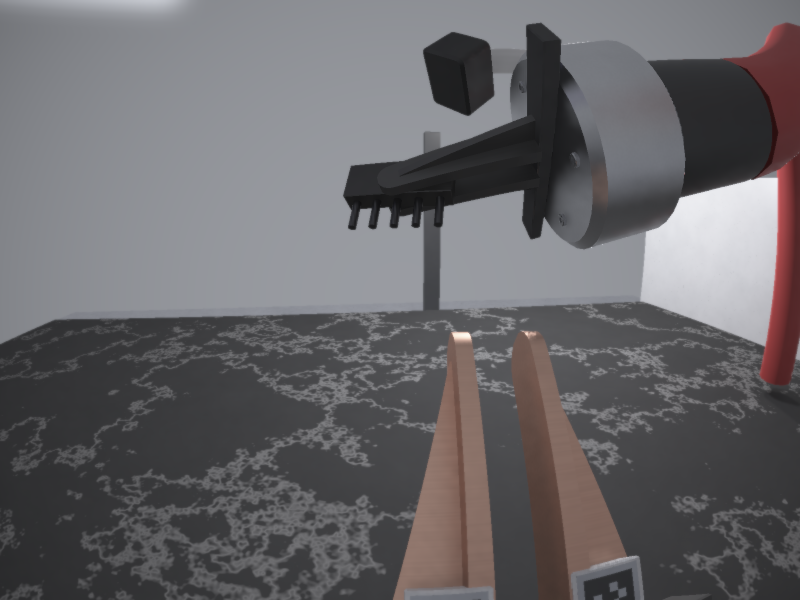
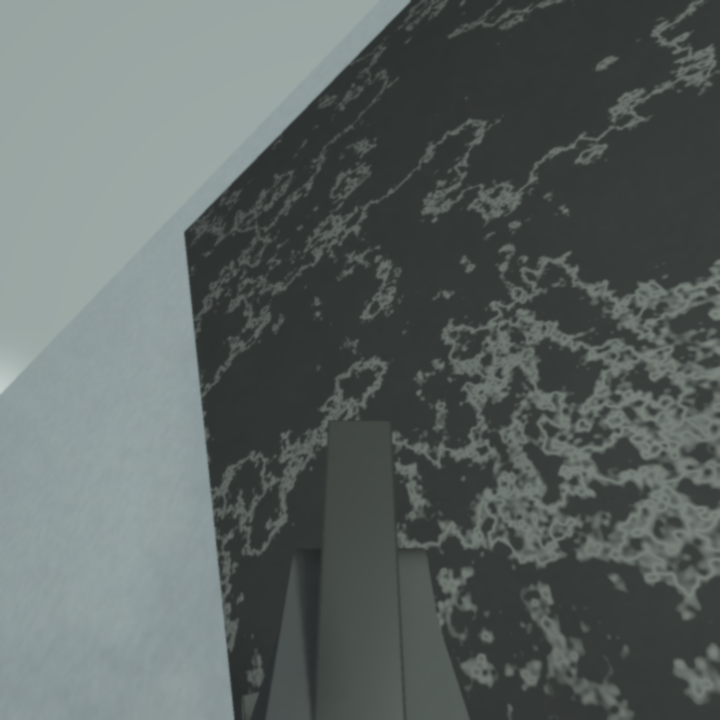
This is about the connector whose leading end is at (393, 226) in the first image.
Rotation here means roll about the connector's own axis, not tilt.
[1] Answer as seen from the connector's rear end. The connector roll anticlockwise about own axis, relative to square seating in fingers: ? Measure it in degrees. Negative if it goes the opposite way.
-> 0
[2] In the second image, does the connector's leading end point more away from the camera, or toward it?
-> Away
